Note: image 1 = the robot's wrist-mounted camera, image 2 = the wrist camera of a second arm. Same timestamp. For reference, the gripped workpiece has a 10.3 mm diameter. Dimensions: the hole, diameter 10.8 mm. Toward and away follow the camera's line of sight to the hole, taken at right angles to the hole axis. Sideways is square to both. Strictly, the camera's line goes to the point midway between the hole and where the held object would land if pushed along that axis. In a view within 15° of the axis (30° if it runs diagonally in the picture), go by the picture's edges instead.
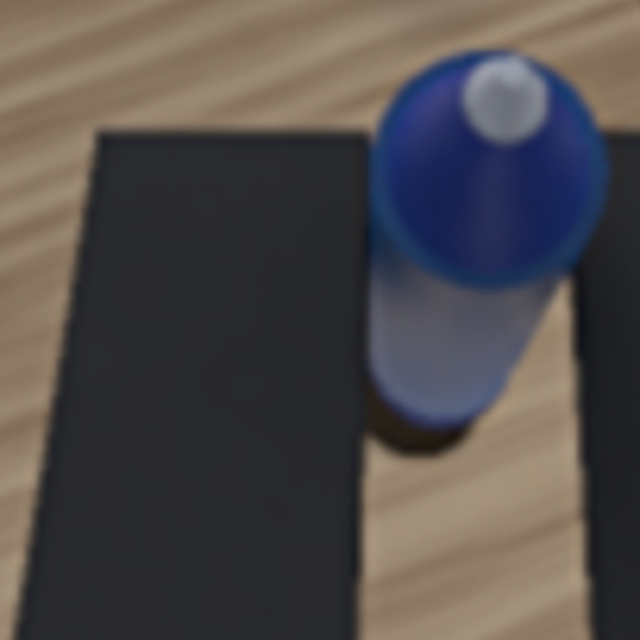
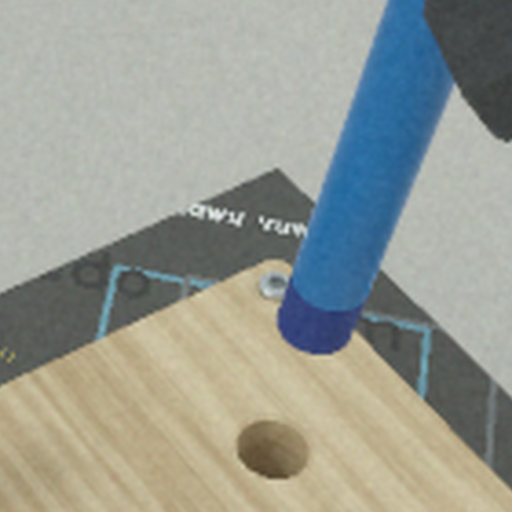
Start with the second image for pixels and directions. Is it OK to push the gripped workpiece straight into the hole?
Yes. It's lined up and straight, so guide it straight in.
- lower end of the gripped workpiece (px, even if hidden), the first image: [440, 354]
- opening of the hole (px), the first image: [419, 389]
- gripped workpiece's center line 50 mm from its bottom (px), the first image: [462, 268]
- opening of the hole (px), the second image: [273, 446]
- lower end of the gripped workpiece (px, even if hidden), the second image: [312, 329]
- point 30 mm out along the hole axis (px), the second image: [316, 316]
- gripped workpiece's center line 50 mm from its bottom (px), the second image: [413, 63]
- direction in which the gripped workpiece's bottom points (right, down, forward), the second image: [-0.01, 0.59, 0.81]
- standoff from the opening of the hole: 27 mm
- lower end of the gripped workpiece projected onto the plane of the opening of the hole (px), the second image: [273, 446]
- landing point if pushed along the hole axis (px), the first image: [419, 388]
